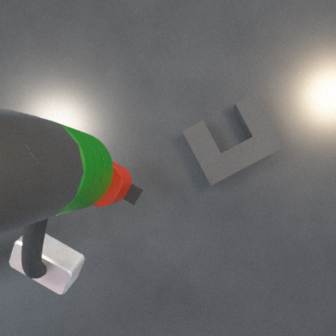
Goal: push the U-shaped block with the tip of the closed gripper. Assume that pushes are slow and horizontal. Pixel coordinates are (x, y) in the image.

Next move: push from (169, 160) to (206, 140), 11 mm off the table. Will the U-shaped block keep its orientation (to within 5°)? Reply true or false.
false
